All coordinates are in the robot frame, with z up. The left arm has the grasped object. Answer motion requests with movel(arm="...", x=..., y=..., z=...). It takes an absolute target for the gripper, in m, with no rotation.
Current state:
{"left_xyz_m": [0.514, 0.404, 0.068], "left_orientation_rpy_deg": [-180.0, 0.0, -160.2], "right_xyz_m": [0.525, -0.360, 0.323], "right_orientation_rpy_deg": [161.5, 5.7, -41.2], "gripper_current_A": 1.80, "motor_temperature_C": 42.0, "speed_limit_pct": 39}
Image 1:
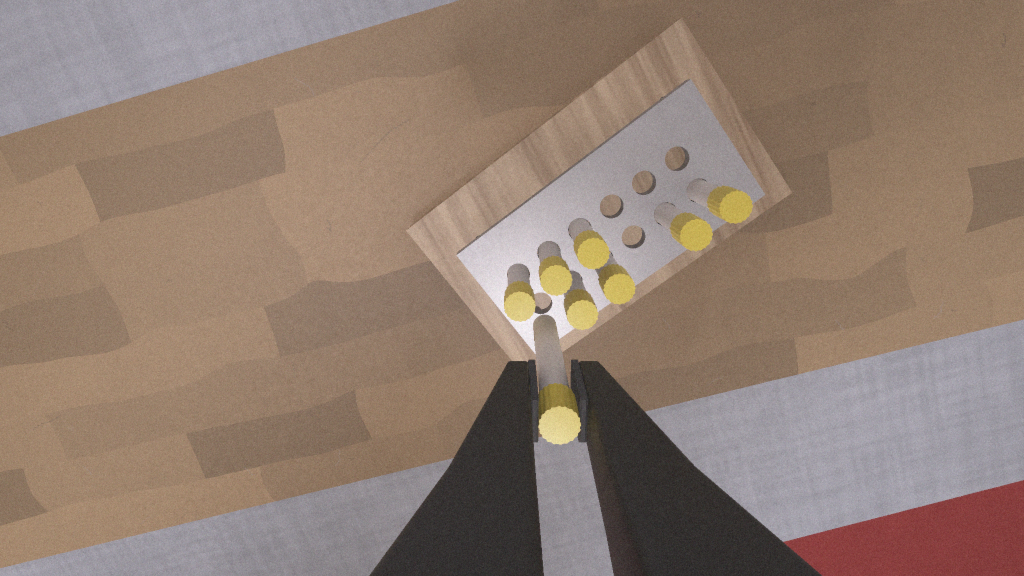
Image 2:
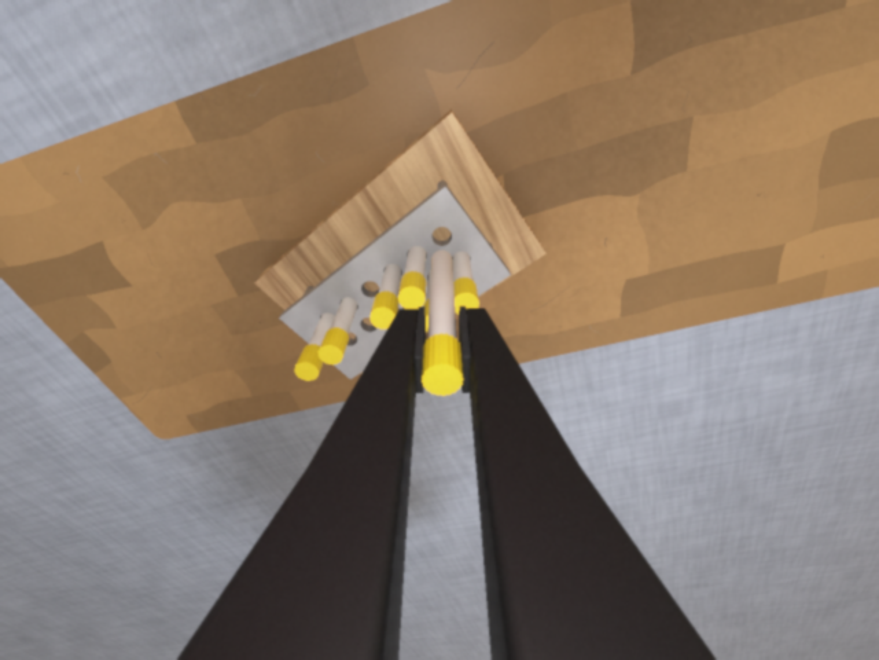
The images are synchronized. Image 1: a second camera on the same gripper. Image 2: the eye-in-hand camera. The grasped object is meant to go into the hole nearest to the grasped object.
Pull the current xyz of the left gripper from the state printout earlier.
[0.514, 0.404, 0.068]
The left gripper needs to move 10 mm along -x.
movel(arm="left", x=0.504, y=0.404, z=0.068)
